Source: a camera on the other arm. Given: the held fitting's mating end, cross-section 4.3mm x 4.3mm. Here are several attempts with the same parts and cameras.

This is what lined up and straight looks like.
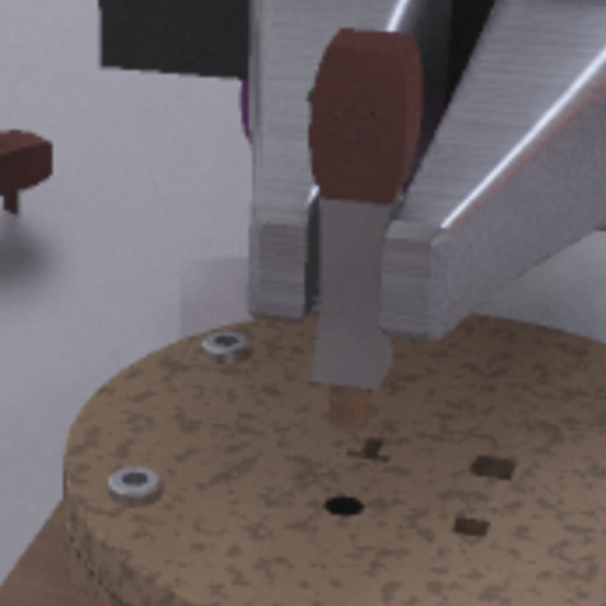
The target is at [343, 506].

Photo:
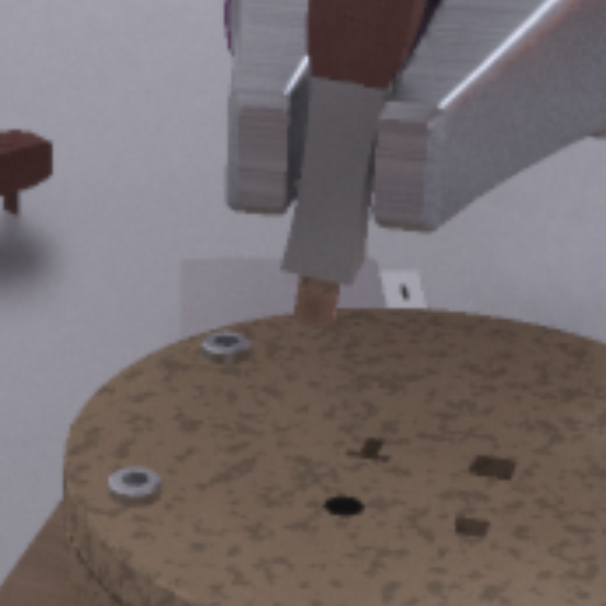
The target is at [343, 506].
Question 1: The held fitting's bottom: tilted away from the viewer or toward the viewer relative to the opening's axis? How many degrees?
Away, 2.0 deg

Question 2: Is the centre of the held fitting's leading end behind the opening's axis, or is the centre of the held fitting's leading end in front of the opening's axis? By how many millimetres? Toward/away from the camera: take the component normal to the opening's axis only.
In front, 5.5 mm

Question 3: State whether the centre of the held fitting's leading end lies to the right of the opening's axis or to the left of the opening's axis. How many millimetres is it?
Left, 4.5 mm
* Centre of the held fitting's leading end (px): [313, 319]
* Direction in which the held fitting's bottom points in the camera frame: [-0.05, 0.86, 0.52]

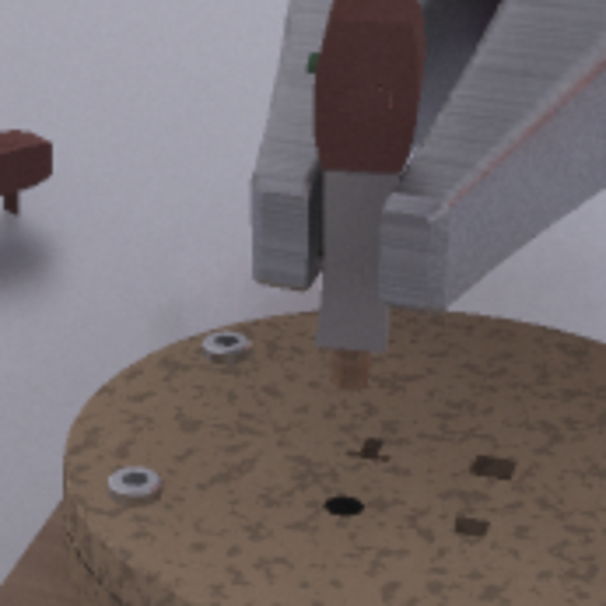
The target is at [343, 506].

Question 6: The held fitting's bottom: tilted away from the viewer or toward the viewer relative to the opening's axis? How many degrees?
Away, 9.6 deg

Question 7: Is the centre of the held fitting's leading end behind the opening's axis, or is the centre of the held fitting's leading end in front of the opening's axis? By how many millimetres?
In front, 3.8 mm

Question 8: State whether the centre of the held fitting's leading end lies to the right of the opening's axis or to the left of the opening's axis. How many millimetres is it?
Left, 0.1 mm
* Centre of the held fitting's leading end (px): [349, 379]
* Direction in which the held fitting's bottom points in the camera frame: [0.07, 0.79, 0.61]
